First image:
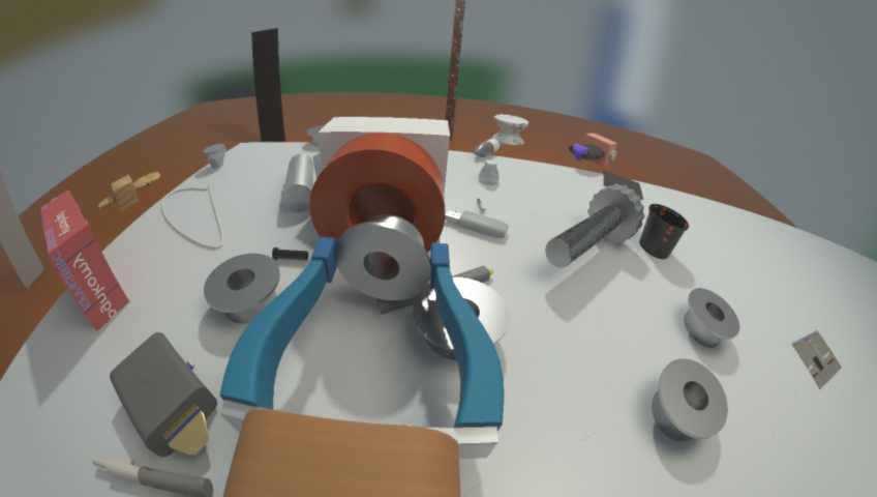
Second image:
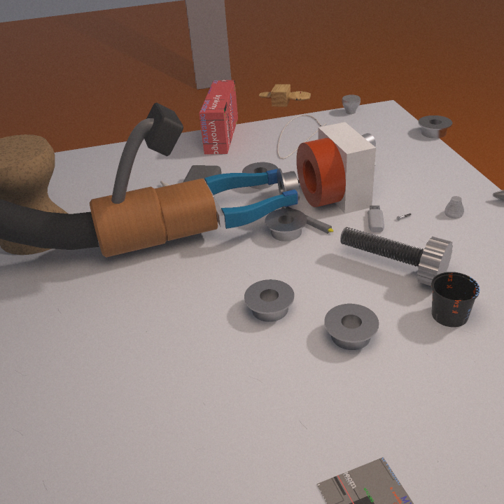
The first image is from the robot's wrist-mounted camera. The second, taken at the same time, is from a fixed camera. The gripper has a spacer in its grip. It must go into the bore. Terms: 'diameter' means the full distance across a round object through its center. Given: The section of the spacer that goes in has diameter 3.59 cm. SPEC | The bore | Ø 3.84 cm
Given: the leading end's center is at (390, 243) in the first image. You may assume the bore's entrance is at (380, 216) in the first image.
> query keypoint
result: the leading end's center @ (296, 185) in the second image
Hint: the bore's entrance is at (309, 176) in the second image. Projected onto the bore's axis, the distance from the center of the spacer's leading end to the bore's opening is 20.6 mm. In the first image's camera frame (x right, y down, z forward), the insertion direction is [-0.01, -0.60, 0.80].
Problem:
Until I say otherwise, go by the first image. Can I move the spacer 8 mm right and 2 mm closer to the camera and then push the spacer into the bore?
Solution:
Not yet. That move goes the wrong way. Swing the spacer's back end 7° right and 4° closer to the camera, pivoting on its leading end. Move the spacer 8 mm left and 2 mm closer to the camera. Then guide it straight in.

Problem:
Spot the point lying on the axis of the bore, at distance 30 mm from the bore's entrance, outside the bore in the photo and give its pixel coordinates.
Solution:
(372, 247)

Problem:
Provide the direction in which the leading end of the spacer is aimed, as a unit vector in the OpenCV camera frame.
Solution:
[0.13, -0.62, 0.77]

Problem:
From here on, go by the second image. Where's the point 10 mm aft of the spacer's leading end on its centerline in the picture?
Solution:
(287, 187)

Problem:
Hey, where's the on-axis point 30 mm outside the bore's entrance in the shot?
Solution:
(286, 181)

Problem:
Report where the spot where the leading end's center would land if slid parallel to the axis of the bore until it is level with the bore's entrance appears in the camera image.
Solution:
(312, 182)

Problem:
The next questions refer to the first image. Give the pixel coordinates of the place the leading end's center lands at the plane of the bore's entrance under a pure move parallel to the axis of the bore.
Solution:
(393, 222)

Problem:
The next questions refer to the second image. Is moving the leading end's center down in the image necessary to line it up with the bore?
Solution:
no

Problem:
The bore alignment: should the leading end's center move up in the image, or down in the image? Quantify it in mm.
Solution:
7 mm up
